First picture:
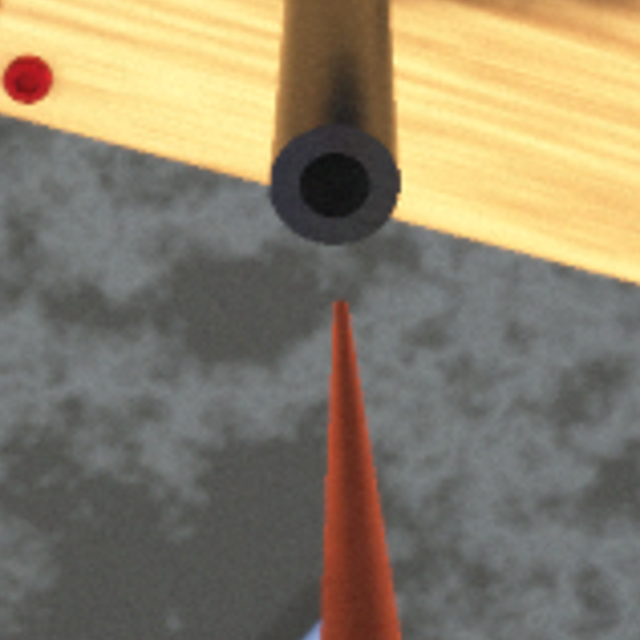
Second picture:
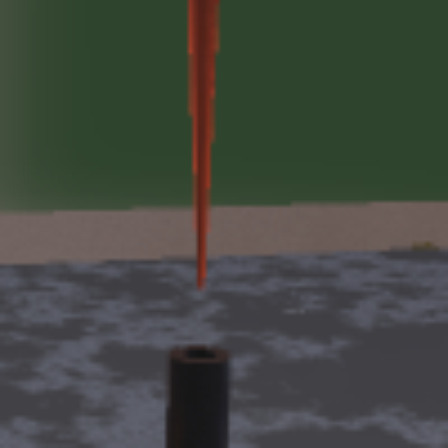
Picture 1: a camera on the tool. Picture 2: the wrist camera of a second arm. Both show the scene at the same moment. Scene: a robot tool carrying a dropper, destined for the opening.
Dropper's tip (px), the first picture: x=340, y=306
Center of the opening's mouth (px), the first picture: x=334, y=185
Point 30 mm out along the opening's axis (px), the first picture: x=331, y=391
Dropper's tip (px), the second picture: x=201, y=288
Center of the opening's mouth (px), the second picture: x=200, y=354
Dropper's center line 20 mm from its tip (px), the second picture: x=201, y=178
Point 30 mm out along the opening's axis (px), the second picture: x=207, y=184
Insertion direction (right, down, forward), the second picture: [-0.05, 0.98, 0.21]
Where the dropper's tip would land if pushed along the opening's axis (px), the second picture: x=198, y=346
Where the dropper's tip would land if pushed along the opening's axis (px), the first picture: x=341, y=240
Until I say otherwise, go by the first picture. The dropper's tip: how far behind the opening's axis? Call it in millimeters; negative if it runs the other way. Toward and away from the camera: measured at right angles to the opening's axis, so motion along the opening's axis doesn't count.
5.0
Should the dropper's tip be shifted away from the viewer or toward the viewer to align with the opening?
Toward
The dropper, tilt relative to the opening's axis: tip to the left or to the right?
Left
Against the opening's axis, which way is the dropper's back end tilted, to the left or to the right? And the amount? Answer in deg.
2° right
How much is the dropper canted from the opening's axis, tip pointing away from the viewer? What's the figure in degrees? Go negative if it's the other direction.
5
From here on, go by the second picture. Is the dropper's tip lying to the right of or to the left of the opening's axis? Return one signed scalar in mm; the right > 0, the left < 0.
-0.3
